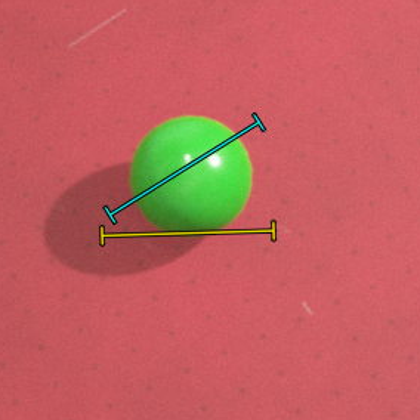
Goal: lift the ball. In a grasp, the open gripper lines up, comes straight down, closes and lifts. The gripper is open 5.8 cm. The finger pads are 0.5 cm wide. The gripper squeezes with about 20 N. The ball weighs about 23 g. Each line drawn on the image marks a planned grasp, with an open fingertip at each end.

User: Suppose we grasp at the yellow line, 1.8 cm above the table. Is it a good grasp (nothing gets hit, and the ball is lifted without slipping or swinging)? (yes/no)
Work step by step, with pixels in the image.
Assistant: Open fingertips: (102, 235) and (273, 230)
Way in: clear.
The fingers overlap it by 1.4 cm from their tips.
They meet a corner or a slope.
That's too steep for friction to hold.
Answer: no
